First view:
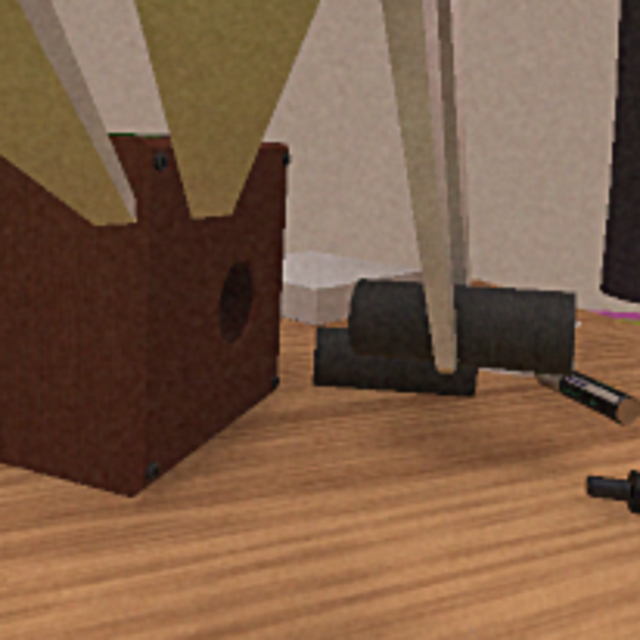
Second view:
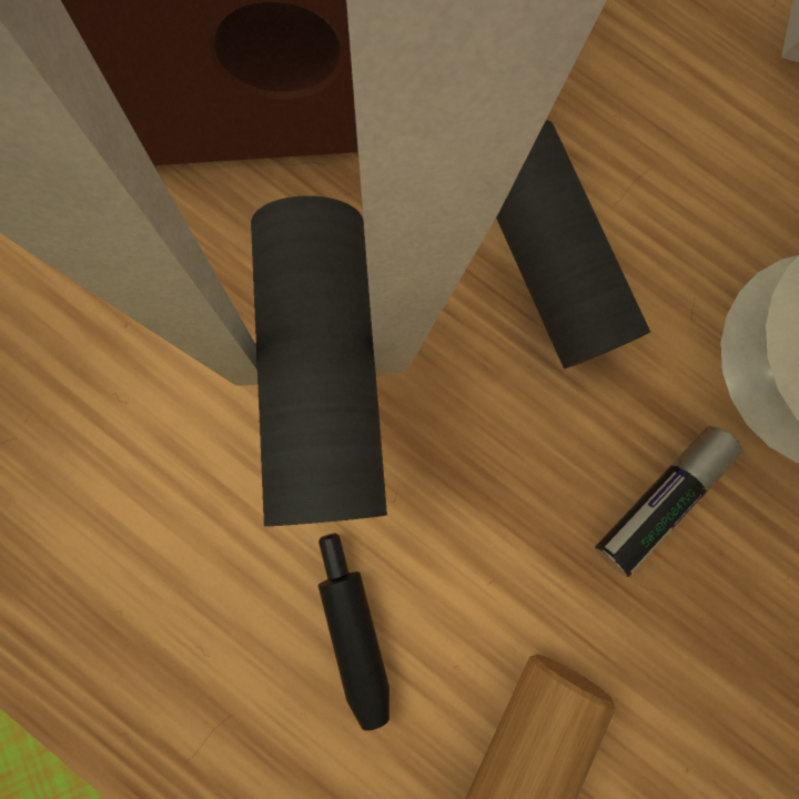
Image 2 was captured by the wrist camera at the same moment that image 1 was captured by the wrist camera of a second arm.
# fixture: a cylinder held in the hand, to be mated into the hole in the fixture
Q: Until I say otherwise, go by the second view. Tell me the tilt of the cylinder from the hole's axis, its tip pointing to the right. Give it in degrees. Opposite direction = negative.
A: 0
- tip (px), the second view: [308, 224]
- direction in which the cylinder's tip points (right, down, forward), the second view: [-0.09, -0.98, 0.18]
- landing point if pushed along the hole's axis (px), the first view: [243, 300]
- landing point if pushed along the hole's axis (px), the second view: [296, 54]
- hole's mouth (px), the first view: [239, 302]
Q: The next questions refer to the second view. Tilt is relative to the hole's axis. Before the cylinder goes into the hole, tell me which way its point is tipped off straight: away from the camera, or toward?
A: Away
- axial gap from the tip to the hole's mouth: 37.4 mm
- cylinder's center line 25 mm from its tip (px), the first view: [445, 323]
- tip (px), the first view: [359, 316]
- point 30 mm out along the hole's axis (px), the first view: [331, 315]
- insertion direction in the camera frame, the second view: [-0.08, -0.99, 0.12]
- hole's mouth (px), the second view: [279, 56]
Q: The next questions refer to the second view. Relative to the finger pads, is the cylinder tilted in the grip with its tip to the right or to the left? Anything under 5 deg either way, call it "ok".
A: ok
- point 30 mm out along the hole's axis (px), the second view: [287, 191]
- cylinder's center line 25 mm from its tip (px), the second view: [315, 344]
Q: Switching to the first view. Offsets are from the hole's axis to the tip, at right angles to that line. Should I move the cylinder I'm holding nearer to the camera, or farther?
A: I should move it nearer.
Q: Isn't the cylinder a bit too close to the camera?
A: No
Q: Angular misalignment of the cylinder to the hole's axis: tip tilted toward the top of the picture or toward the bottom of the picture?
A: down
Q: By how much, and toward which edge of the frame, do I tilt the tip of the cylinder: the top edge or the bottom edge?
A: 3° toward the top edge
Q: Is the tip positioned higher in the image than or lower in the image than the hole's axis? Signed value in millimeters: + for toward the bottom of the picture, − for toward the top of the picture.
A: -0.9
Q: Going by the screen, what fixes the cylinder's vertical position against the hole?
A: Bring it lower
